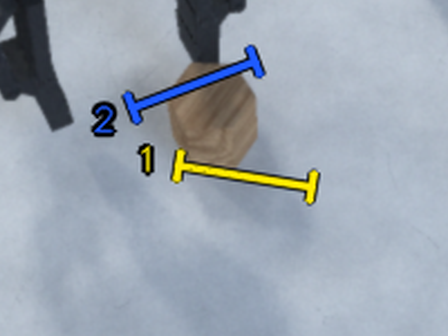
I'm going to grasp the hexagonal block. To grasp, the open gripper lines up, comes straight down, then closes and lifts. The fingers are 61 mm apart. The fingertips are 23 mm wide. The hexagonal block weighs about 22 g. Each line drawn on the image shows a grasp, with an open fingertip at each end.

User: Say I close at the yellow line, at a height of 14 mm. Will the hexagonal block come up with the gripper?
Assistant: No
